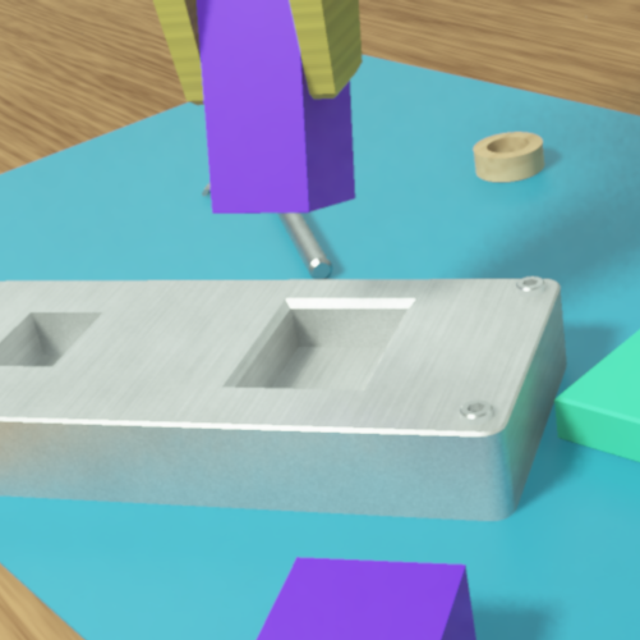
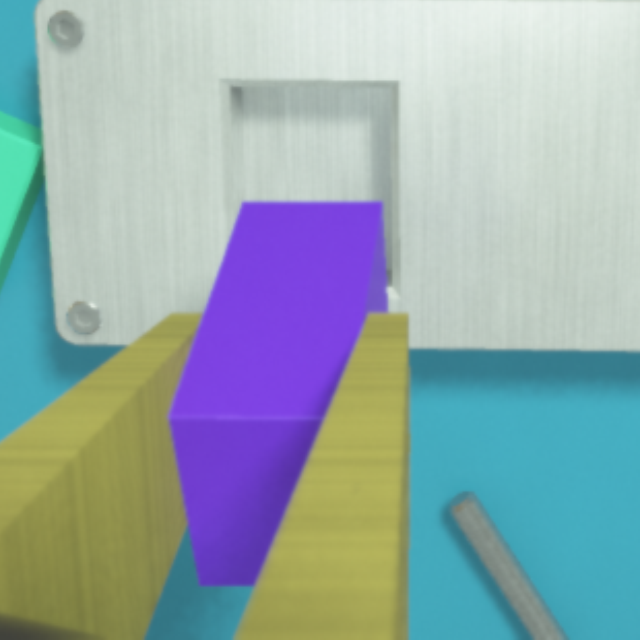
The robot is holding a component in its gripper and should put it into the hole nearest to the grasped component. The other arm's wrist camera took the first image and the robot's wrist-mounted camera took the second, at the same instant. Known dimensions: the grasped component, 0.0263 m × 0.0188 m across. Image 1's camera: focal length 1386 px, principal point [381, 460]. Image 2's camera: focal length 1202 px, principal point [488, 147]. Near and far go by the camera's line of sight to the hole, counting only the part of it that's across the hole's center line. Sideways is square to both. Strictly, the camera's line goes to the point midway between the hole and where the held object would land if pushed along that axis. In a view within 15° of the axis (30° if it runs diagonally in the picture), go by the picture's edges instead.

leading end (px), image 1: [286, 206]
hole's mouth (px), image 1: [322, 341]
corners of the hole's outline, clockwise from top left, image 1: [289, 301], [407, 301], [358, 386], [231, 383]
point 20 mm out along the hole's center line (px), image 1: [303, 247]
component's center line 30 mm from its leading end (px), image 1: [276, 40]
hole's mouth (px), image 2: [311, 190]
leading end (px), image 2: [319, 279]
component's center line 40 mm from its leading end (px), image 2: [271, 495]
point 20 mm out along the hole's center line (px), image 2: [291, 224]
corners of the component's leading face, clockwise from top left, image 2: [242, 200], [382, 200], [391, 352], [261, 351]
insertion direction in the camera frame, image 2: [0.00, -0.21, 0.98]
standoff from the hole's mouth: 25 mm
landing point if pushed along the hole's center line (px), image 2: [341, 229]
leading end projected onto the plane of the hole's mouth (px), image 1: [309, 325]

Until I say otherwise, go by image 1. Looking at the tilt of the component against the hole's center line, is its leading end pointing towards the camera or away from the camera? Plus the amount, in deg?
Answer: towards, 17°

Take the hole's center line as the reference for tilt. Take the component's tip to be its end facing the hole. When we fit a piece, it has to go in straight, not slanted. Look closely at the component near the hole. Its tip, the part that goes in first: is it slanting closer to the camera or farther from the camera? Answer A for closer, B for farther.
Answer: A

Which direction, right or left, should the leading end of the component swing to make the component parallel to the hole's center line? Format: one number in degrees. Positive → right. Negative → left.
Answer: +8

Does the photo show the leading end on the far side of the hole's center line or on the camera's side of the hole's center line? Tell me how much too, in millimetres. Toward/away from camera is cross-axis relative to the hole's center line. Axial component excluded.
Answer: far side, 8 mm

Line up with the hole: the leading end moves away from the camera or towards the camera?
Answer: towards

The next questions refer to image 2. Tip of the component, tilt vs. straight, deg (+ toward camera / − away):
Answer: 17°

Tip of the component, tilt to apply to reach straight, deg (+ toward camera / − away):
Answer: -17°

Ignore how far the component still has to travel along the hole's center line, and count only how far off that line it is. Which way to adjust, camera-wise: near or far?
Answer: Near.

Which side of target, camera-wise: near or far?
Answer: Far.
